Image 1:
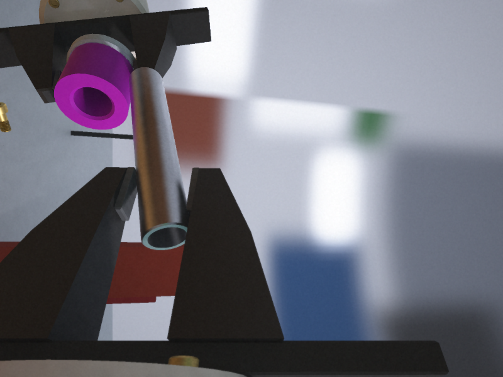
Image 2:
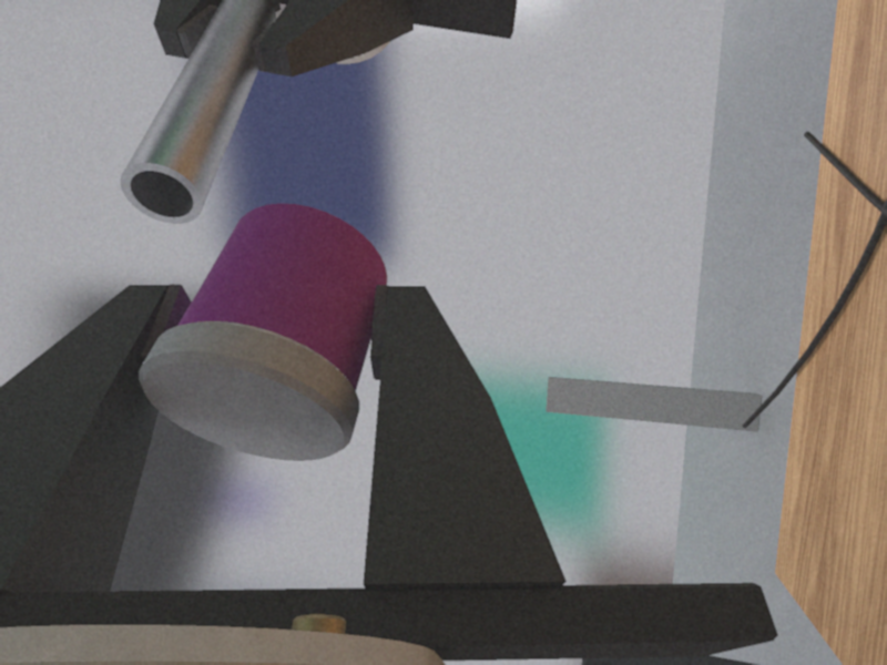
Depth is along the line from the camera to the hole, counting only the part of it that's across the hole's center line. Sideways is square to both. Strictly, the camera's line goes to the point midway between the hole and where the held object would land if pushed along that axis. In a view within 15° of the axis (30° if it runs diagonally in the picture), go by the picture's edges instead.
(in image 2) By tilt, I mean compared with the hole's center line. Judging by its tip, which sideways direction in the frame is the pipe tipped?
Right
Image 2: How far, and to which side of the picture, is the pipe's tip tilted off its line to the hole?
7.7° to the right
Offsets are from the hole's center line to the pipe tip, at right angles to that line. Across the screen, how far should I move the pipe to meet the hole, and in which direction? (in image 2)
30 mm to the right
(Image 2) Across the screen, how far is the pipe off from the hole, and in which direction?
30 mm to the left
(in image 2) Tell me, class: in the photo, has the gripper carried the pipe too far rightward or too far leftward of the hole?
It has carried it too far leftward.
